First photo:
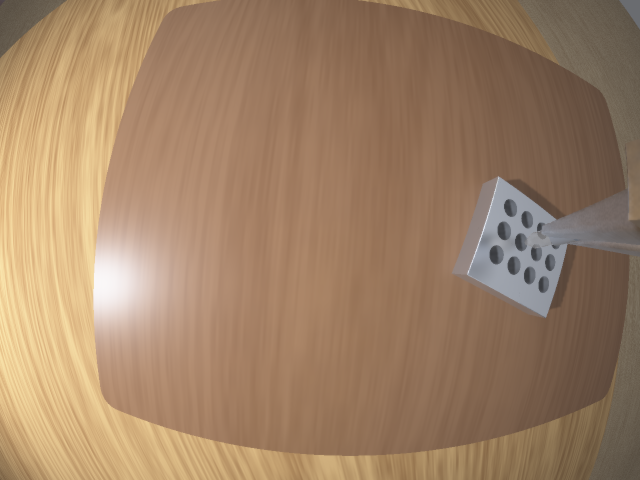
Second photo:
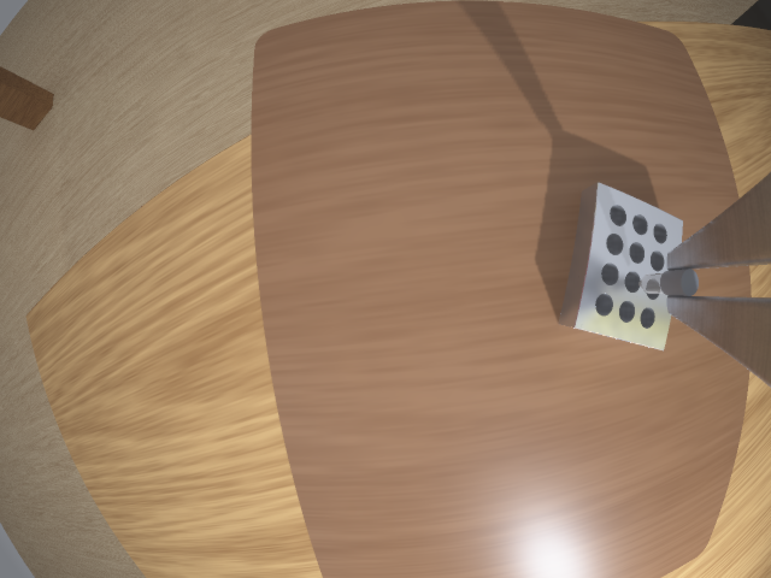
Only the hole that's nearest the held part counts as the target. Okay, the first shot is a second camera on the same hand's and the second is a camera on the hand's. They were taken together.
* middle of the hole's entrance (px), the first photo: (521, 242)
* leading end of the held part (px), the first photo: (525, 242)
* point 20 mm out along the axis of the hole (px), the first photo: (544, 239)
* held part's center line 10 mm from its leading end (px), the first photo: (537, 239)
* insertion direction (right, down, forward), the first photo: [-0.02, 0.07, 1.00]
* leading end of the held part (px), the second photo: (640, 283)
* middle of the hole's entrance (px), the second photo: (632, 281)
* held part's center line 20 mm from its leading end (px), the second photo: (664, 283)
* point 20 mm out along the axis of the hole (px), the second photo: (658, 281)
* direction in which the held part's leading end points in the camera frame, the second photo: [0.16, 0.00, 0.99]
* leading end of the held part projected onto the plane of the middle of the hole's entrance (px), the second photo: (634, 283)
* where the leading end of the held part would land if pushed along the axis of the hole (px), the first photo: (520, 243)

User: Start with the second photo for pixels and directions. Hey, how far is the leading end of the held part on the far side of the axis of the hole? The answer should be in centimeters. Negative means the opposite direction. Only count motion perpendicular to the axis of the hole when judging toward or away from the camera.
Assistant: 0.1

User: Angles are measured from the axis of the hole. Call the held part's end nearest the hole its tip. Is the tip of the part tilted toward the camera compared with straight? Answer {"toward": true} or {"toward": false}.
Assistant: {"toward": false}

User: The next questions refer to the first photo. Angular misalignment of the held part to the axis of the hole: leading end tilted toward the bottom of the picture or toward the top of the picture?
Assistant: down

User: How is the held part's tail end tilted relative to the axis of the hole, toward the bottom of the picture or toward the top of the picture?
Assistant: up

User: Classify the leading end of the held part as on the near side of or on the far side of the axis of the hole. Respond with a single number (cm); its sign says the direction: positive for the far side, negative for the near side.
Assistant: -0.1
